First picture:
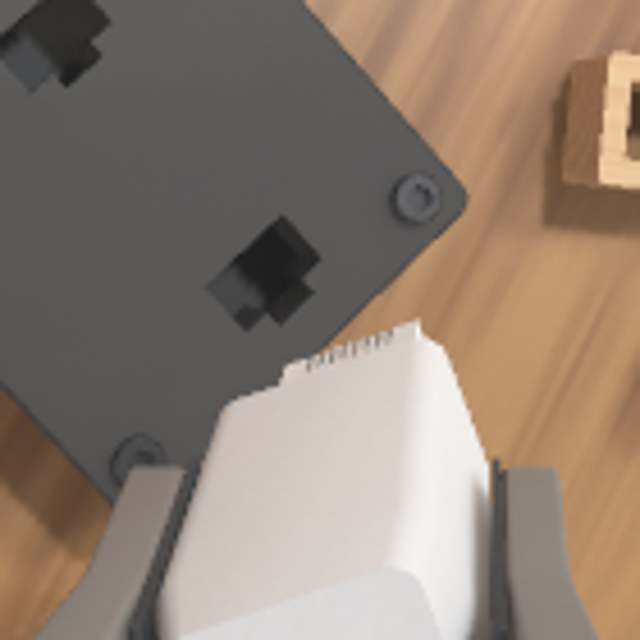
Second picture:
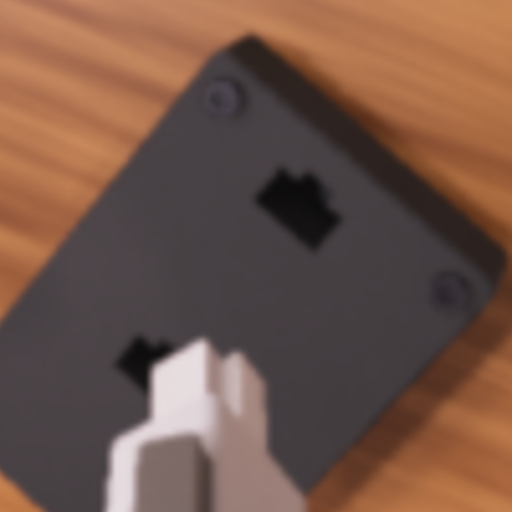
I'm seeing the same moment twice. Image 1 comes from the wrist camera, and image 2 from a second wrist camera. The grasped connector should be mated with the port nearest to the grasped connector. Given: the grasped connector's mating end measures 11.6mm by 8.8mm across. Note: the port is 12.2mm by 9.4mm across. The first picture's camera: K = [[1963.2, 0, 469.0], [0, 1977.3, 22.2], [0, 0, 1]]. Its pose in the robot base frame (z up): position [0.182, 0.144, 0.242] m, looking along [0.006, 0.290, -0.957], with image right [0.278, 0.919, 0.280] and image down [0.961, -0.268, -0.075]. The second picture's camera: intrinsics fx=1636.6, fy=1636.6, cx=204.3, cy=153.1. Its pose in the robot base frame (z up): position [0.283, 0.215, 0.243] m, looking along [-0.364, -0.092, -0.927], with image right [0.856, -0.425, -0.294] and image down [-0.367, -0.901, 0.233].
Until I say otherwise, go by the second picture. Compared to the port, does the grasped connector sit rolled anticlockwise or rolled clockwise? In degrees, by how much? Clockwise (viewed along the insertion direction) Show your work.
Across its leading end, its midline runs from (176, 407) to (242, 371)
Matched to the port, that would run from (185, 415) to (232, 362)
So it's rolled about 21° clockwise
Answer: Clockwise, 21 deg

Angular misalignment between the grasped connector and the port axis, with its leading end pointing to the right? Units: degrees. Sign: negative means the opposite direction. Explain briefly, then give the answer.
Leading end at (209, 389)
10 mm back along its center line: (209, 444)
If it were straight, that would be at (181, 424)
The difference has a component of 26.2 px to the right
At about 9.16 px/mm, that's 26.2 / 9.16 = 2.9 mm
Its rear end leans asin(2.9 / 10) = 17° that way, so its leading end points to the left
Answer: -17

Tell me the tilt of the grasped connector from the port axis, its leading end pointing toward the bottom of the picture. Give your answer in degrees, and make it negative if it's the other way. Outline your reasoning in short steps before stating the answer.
Leading end at (209, 389)
10 mm back along its center line: (209, 444)
If it were straight, that would be at (181, 424)
The difference has a component of 20.1 px toward the bottom of the picture
At about 8.84 px/mm, that's 20.1 / 8.84 = 2.3 mm
Its rear end leans asin(2.3 / 10) = 13° that way, so its leading end points toward the top of the picture
Answer: -13

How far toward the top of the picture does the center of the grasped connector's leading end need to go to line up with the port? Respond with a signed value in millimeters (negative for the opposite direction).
2.3

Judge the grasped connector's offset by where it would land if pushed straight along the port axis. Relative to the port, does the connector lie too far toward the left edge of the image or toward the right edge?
It lies too far toward the right edge.

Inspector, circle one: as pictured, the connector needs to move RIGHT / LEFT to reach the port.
Left
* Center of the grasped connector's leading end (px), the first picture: (364, 378)
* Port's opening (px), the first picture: (264, 272)
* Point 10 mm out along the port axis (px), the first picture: (280, 276)
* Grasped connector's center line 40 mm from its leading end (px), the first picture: (331, 598)
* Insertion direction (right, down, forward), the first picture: [-0.28, 0.08, 0.96]
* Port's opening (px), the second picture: (297, 209)
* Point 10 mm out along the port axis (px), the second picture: (280, 228)
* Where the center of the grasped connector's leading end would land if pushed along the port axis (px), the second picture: (337, 227)
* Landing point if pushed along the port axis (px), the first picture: (235, 323)

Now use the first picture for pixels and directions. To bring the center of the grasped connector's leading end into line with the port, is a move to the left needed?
No
